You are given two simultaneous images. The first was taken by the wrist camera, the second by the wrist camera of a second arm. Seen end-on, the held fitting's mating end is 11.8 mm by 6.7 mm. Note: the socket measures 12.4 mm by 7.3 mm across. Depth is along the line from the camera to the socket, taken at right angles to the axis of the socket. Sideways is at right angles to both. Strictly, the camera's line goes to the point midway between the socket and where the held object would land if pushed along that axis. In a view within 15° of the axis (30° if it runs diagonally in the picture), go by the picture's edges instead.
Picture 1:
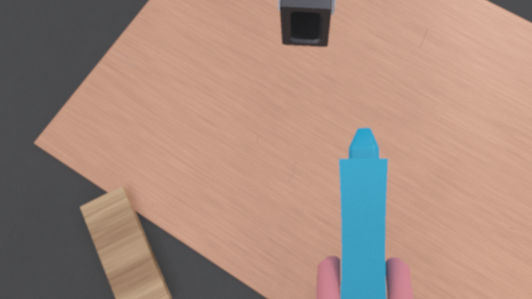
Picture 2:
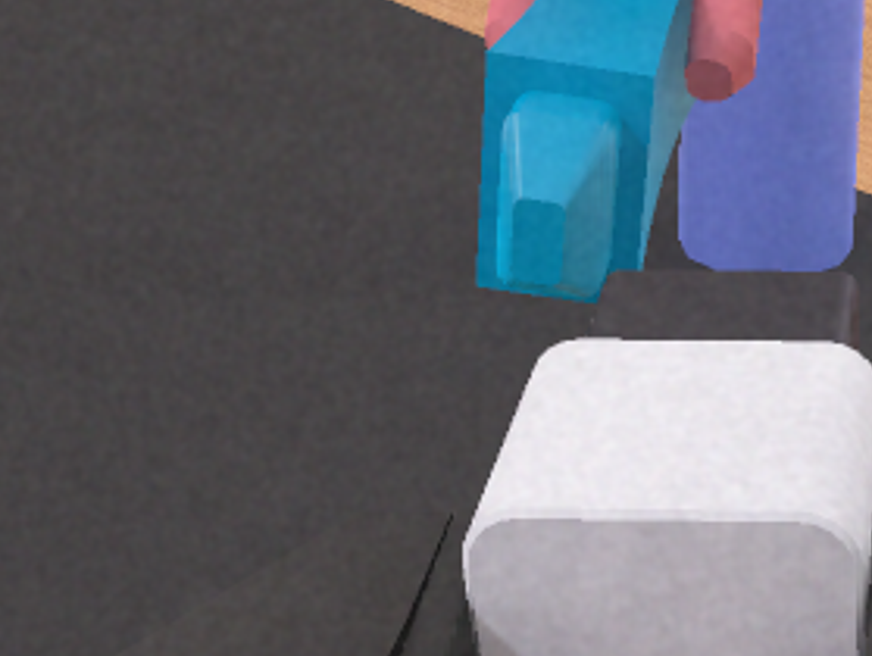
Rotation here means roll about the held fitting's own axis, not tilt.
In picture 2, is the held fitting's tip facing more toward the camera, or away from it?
toward

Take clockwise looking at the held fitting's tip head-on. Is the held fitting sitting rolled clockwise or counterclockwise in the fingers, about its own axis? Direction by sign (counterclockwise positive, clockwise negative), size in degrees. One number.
-6

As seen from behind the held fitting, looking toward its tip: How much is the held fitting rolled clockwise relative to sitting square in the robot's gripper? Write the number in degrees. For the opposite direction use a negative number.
-6

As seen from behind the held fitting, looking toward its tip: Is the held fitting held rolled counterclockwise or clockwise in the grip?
counterclockwise

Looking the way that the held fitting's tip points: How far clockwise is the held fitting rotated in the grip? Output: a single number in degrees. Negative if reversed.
-6
